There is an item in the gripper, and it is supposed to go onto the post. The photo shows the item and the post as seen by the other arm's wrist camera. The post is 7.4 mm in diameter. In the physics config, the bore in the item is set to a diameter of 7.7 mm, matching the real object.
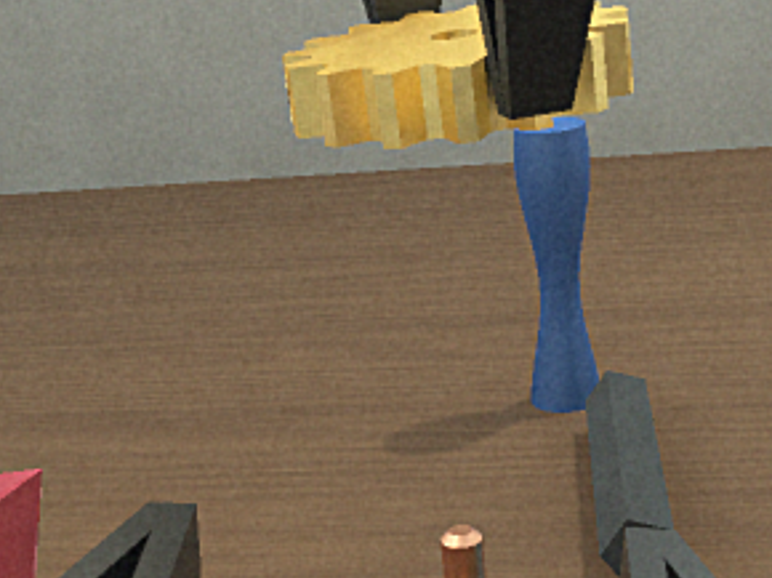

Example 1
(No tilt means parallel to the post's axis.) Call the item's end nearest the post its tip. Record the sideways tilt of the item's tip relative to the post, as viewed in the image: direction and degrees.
Right, 2°
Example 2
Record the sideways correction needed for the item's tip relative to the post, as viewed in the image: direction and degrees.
Left, 2°
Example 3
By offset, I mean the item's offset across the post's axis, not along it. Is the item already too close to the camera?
Yes
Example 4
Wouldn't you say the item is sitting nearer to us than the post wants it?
Yes
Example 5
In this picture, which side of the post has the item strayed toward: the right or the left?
It has strayed toward the right.
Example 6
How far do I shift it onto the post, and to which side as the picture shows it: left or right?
6.2 mm to the left
